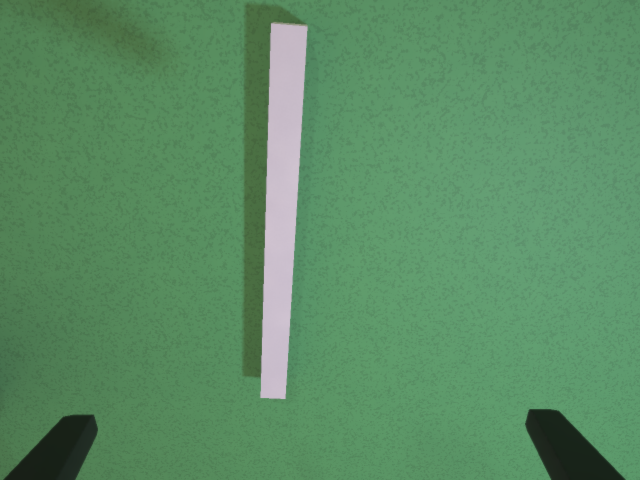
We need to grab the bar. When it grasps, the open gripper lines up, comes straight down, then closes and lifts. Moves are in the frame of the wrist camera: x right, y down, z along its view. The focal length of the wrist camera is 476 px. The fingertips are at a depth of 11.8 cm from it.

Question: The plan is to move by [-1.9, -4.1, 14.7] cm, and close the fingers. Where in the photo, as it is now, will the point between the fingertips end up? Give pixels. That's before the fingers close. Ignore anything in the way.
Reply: [282, 246]

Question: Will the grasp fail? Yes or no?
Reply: No

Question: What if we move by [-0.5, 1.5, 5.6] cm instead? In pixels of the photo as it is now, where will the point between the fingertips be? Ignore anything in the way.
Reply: [300, 403]

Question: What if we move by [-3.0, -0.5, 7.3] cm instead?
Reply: [241, 339]

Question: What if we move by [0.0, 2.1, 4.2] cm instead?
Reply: [314, 434]

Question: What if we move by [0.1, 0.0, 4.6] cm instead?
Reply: [318, 369]

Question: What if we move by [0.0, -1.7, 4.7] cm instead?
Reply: [315, 320]

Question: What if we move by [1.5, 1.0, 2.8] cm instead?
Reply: [364, 418]

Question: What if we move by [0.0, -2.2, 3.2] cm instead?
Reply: [314, 312]
